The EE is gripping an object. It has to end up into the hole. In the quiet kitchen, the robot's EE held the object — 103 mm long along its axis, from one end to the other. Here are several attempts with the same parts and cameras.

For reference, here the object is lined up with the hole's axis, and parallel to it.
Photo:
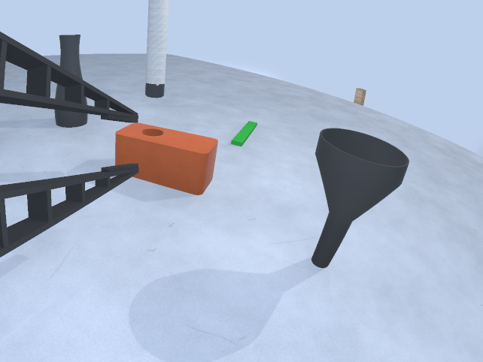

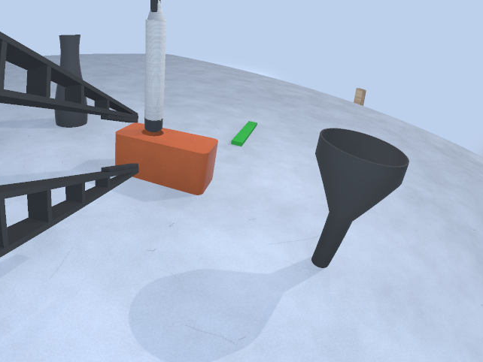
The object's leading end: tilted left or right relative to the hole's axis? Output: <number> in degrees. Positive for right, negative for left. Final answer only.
+1
